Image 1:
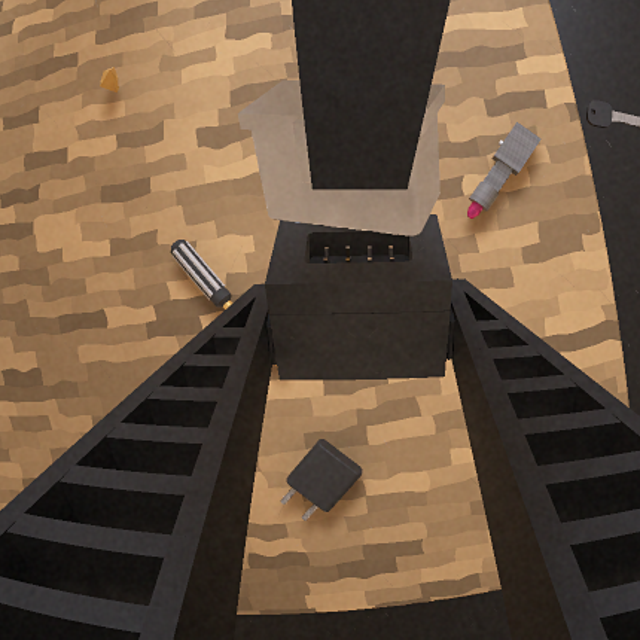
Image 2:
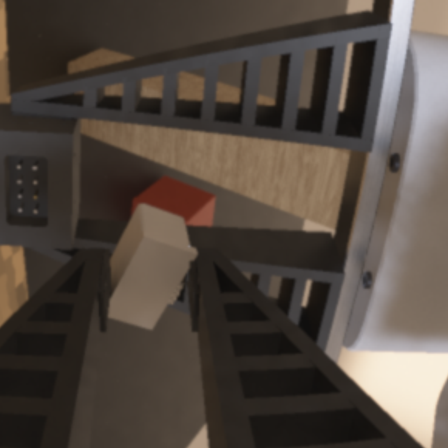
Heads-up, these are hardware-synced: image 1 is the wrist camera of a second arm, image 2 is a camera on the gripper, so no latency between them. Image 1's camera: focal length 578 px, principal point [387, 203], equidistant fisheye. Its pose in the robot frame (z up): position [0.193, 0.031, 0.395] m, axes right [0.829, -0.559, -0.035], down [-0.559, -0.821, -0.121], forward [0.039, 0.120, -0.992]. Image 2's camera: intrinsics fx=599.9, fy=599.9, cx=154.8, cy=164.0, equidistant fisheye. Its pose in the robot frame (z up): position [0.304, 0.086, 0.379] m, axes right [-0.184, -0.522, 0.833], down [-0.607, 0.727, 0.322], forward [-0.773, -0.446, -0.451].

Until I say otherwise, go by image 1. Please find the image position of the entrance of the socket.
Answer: [358, 246]
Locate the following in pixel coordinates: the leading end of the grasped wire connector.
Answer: [354, 205]
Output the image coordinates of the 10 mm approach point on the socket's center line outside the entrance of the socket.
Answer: [357, 199]
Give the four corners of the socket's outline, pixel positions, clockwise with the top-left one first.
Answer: [308, 232], [408, 230], [413, 261], [303, 263]
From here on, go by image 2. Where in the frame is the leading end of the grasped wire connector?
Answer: [143, 245]
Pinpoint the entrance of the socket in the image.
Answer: [26, 192]
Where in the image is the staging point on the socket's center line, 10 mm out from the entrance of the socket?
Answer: [19, 209]
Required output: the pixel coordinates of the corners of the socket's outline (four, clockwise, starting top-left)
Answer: [3, 154], [47, 156], [48, 227], [6, 225]
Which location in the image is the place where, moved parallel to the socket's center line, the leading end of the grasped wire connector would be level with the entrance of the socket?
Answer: [142, 197]
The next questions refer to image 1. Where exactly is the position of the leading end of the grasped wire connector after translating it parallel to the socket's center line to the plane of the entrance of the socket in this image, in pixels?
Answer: [360, 352]
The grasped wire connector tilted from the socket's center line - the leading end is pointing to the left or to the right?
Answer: right
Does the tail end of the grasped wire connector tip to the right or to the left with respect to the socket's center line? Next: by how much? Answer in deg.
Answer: left, 4°
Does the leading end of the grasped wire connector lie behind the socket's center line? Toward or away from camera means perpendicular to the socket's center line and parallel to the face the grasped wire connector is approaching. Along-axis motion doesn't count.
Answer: no
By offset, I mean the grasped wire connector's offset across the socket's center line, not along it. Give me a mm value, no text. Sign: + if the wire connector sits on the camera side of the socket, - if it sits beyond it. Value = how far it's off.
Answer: 30.0
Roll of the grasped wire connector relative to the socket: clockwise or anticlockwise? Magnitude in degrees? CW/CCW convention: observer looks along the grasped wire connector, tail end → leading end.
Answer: clockwise, 21°
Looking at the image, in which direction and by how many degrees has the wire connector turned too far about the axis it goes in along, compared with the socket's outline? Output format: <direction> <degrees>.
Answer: clockwise 21
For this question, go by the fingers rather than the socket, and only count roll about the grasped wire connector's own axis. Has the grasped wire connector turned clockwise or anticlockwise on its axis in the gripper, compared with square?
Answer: clockwise
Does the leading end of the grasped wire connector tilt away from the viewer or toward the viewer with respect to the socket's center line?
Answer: away
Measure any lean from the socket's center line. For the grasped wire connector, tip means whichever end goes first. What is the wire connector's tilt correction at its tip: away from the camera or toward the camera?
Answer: The tip needs 3° toward the camera.
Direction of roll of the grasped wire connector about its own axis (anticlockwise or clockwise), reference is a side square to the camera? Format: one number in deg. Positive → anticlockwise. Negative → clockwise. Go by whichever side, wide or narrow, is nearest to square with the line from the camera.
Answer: -24
